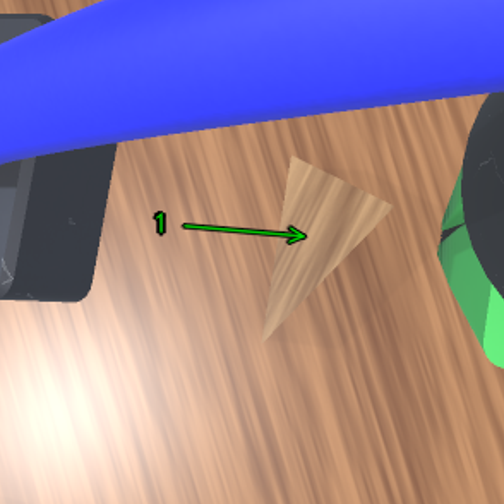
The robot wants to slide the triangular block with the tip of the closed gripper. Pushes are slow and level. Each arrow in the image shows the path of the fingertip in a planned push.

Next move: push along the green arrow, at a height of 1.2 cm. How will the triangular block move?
It slides along with almost no turn.
